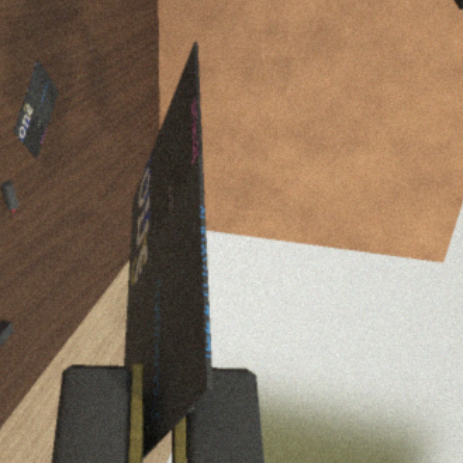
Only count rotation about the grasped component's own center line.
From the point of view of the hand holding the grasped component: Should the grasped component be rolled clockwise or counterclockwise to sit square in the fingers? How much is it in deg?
counterclockwise, 17°

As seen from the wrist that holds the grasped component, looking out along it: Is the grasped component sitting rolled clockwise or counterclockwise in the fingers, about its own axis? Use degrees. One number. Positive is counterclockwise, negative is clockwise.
-17
